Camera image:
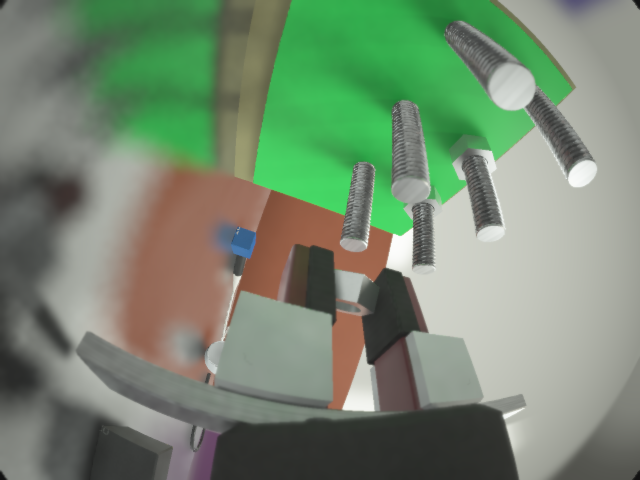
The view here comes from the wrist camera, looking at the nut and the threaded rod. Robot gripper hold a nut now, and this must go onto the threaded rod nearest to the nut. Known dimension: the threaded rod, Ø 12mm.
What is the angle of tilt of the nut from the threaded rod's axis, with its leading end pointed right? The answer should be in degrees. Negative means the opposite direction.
5
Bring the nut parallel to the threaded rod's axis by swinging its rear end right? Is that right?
yes
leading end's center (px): (350,281)
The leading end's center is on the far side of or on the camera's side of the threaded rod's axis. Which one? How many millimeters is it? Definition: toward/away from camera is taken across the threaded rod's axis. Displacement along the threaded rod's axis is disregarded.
3.7 mm to the camera's side
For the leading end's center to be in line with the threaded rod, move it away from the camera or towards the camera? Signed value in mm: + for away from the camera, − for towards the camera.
3.7
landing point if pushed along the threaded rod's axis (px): (356,241)
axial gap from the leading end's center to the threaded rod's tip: 17.0 mm
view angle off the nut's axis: 71°
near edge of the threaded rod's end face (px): (354,239)
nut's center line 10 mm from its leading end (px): (343,306)
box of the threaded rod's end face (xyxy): [339, 238, 367, 252]
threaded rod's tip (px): (353,245)
